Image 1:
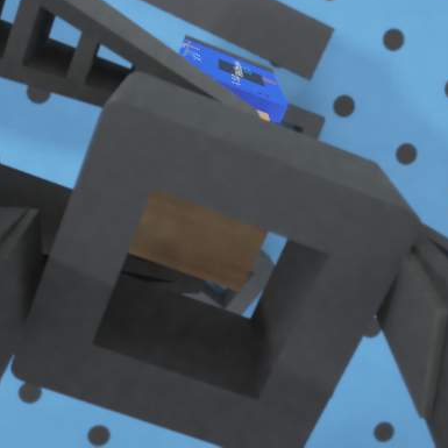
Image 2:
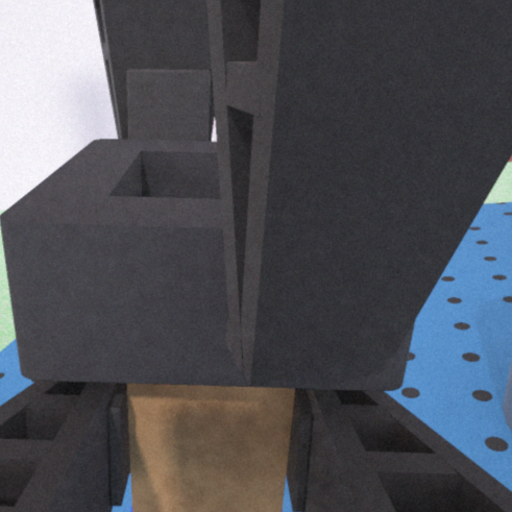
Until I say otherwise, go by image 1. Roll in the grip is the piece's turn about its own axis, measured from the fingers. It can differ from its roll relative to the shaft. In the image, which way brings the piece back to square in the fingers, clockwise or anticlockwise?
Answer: anticlockwise

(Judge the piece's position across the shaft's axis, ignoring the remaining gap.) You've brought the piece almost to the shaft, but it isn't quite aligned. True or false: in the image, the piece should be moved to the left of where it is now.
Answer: True
